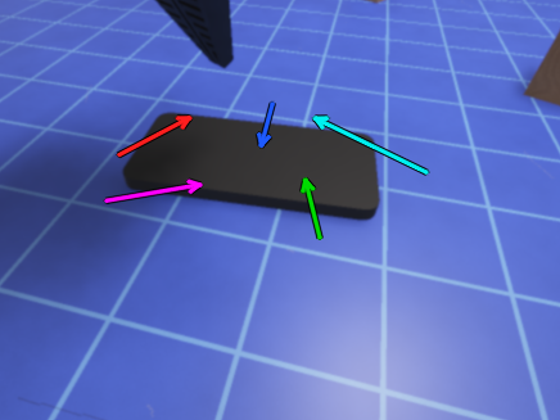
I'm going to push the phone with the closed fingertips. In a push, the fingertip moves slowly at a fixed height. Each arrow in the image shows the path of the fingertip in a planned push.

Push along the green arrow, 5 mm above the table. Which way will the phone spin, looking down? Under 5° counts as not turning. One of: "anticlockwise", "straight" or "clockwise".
anticlockwise

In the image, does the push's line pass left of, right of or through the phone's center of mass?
Right of it

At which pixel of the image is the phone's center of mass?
[255, 159]

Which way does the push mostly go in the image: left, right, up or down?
up

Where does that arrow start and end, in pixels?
From [319, 237] to [305, 180]
